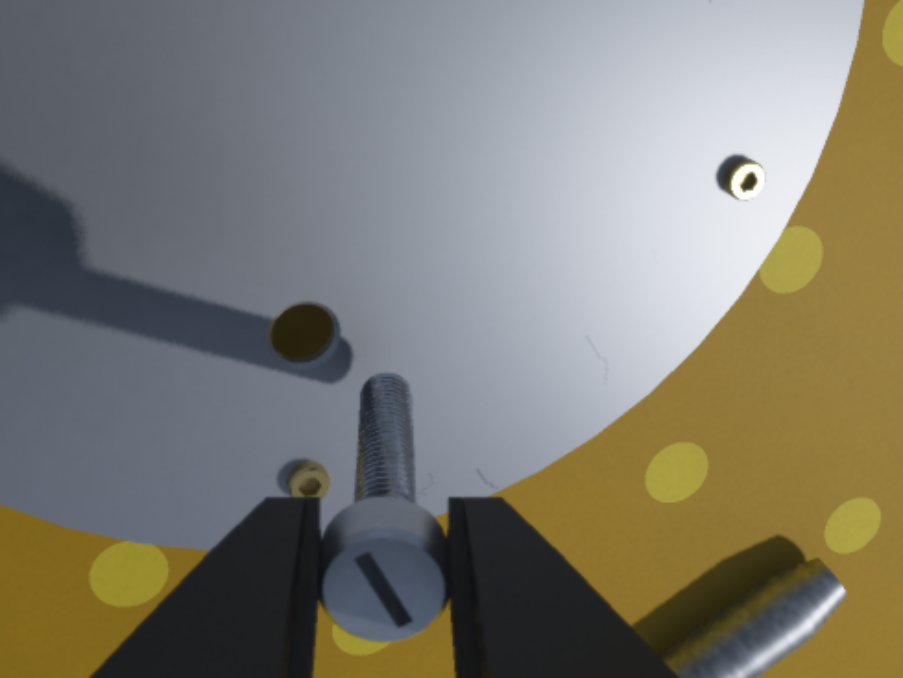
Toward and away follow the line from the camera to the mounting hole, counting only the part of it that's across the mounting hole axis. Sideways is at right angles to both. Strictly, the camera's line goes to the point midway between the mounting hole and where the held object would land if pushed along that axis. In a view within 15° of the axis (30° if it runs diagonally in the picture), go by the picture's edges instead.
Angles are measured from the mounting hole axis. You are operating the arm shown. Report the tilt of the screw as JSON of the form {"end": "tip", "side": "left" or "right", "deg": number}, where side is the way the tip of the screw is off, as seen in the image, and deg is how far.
{"end": "tip", "side": "right", "deg": 14}

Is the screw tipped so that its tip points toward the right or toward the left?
Its tip points toward the right.

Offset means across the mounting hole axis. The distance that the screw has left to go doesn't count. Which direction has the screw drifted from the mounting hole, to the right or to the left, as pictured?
It has drifted to the right.

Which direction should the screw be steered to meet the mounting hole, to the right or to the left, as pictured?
It should be steered to the left.

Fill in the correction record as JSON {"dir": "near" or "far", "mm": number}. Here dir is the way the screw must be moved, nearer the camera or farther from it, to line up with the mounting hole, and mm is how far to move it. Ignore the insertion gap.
{"dir": "near", "mm": 7}

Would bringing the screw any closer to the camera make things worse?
No

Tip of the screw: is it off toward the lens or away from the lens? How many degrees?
Away from the lens, 8°

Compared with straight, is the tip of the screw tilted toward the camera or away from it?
The tip is tilted 8° away from the camera.

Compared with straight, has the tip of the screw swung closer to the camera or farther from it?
farther
